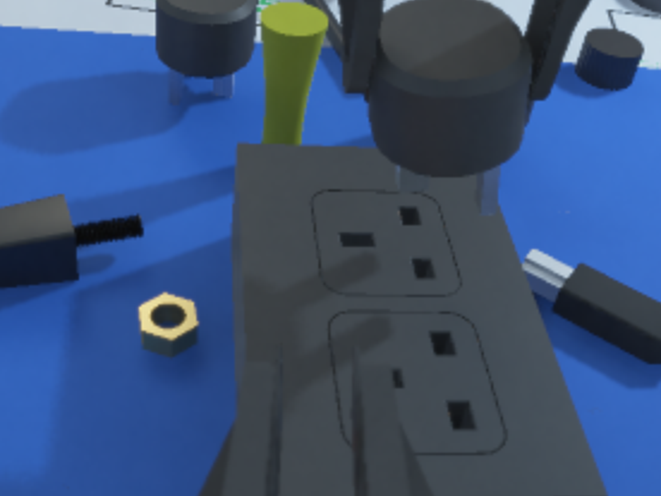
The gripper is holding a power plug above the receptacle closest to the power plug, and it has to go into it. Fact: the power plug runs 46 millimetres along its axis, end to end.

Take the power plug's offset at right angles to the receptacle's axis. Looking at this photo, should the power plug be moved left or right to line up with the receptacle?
It should be moved left.

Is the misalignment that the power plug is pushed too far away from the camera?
Yes

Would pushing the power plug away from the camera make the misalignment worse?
Yes

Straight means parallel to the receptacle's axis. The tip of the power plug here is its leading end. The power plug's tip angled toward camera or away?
away

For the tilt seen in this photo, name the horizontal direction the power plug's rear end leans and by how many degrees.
Left, 9°

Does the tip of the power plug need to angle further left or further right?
Further left

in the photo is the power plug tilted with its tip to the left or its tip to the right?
right
